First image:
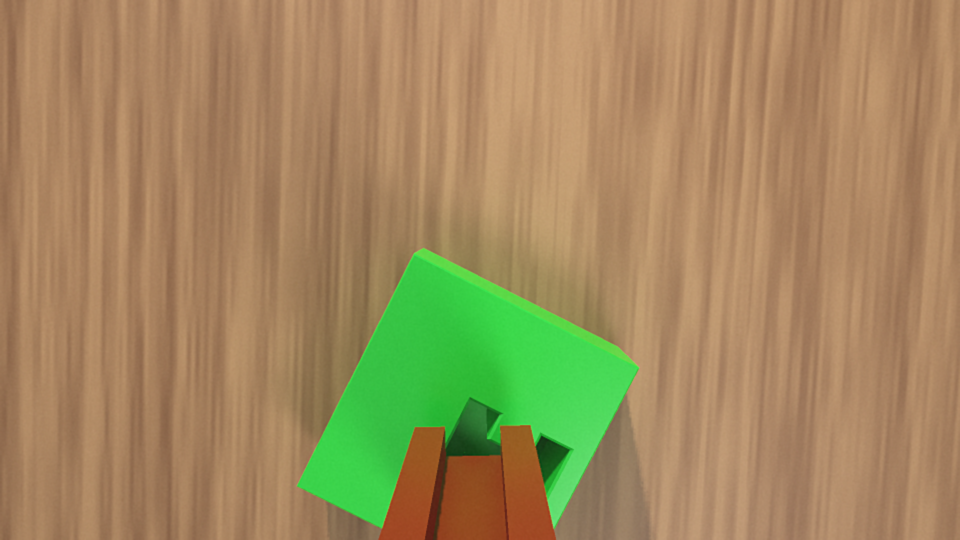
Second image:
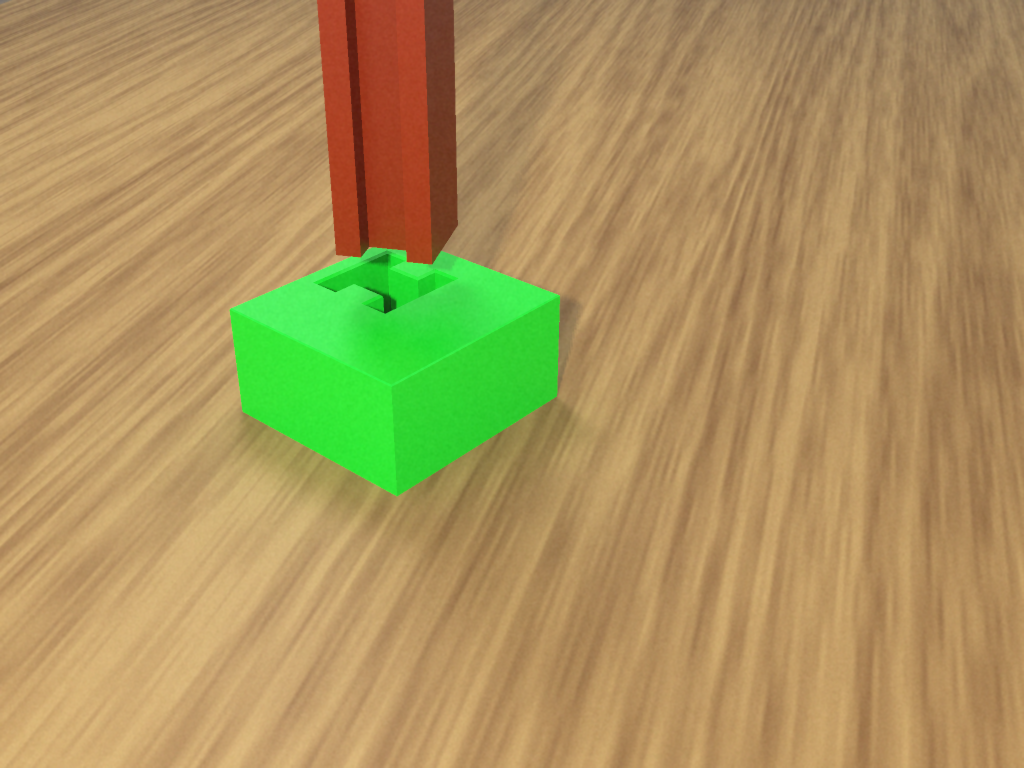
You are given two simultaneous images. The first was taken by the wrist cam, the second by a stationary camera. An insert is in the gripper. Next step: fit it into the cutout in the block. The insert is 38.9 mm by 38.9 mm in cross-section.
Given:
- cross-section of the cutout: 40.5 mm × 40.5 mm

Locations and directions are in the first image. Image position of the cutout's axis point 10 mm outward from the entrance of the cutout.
x=495, y=483
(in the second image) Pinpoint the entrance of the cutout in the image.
x=386, y=280
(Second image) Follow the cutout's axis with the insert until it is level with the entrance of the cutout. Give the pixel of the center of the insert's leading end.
x=400, y=286
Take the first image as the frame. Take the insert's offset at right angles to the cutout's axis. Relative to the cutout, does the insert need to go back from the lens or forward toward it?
Back from the lens, 3.8 mm.
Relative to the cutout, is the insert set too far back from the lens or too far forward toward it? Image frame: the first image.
Too far forward toward the lens, 3.8 mm.
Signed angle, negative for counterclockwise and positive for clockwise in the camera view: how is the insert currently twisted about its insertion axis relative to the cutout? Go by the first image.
-28.1°
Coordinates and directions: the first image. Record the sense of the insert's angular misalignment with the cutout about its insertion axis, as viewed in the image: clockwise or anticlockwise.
anticlockwise
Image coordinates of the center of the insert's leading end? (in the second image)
x=398, y=239
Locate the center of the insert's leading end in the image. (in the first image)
x=473, y=482
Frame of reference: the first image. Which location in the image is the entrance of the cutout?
x=495, y=474
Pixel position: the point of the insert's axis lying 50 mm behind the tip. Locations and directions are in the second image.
x=392, y=118
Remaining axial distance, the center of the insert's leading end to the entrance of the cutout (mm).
20.6 mm
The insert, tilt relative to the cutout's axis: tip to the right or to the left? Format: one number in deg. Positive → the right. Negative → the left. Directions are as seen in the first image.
0.0
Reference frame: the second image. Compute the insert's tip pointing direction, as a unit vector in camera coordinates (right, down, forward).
[0.00, 0.86, 0.51]
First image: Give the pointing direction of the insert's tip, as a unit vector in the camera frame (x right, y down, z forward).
[0.00, -0.07, 1.00]
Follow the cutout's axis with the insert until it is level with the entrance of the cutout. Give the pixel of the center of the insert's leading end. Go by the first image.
x=474, y=464
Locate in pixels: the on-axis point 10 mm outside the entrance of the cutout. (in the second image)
x=385, y=258
